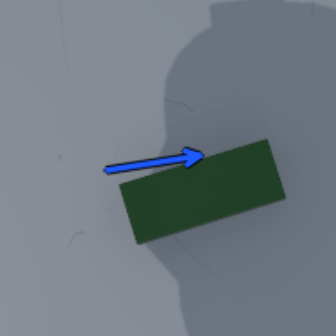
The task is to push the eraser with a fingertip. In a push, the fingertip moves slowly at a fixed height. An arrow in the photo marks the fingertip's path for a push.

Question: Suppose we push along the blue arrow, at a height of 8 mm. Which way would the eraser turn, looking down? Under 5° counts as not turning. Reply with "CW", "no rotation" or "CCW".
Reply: no rotation
